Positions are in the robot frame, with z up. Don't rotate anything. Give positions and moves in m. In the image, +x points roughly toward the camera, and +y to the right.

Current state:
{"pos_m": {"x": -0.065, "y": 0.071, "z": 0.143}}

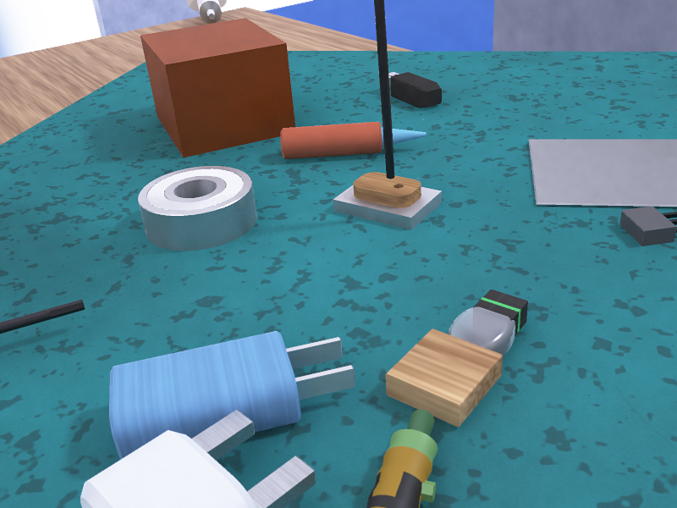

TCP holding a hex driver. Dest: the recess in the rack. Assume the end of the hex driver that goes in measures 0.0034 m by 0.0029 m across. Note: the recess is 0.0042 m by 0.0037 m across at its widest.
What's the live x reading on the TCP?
-0.065
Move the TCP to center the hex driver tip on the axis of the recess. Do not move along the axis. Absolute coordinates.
{"x": -0.072, "y": 0.074, "z": 0.143}
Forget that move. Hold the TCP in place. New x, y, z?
{"x": -0.065, "y": 0.071, "z": 0.143}
